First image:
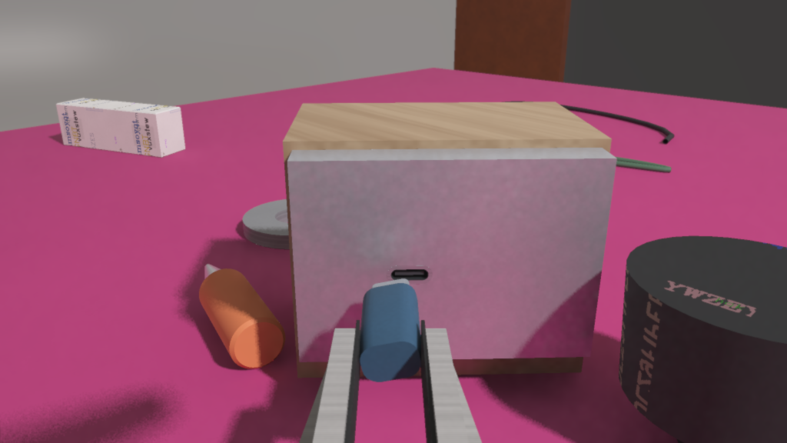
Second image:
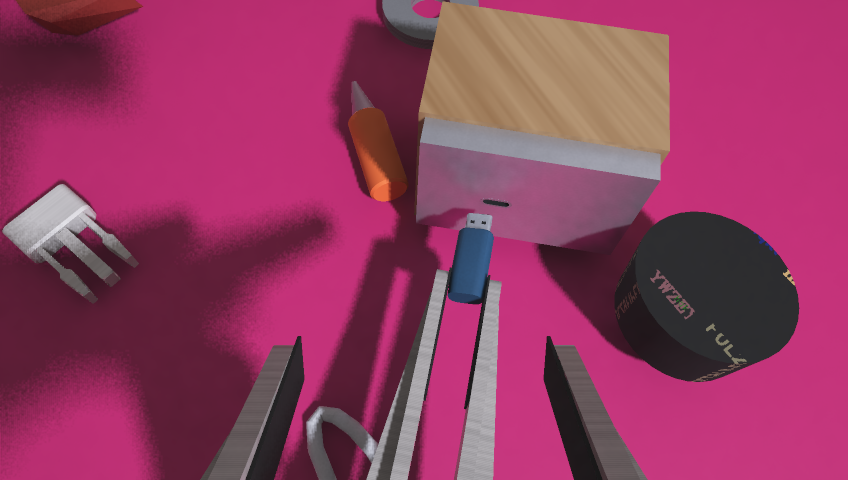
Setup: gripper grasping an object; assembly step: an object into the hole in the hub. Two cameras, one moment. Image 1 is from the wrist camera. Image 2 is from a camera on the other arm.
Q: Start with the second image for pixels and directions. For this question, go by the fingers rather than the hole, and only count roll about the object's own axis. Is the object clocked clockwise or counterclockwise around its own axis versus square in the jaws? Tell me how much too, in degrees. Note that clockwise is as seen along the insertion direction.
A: Counterclockwise, 11 deg

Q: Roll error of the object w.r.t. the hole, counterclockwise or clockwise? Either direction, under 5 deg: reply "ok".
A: Counterclockwise

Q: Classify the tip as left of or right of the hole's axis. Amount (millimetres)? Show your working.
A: Tip at [480, 215], hole at [496, 203]
Gap along the axis ≈ 5.7 mm
Pushed straight in, it lands at [482, 200]
Its miss has a component of 13.9 px left
Scale that way ≈ 3.06 px/mm
Offset = 13.9 / 3.06 = 4.5 mm
Final answer: Left, 4.5 mm

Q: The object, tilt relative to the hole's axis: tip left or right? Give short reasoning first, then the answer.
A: Tip at [480, 215]
20 mm back along its center line: [469, 270]
If it were straight, that would be at [472, 270]
The difference has a component of 2.1 px left
At about 3.23 px/mm, that's 2.1 / 3.23 = 0.7 mm
Its back end leans asin(0.7 / 20) = 2° that way, so its tip points right
Final answer: Right

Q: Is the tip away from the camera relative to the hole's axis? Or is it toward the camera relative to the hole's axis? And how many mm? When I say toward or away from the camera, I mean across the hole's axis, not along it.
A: Toward, 0.4 mm
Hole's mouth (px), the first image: [409, 274]
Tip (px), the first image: [390, 285]
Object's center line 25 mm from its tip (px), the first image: [390, 347]
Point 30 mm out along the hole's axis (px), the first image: [419, 346]
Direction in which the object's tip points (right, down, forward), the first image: [0.00, -0.36, 0.93]
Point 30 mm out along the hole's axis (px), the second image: [484, 286]
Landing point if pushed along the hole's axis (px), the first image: [389, 274]

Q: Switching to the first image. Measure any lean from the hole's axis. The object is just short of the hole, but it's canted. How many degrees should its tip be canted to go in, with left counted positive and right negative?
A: +2°

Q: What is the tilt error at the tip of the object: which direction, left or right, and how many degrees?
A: Right, 2°
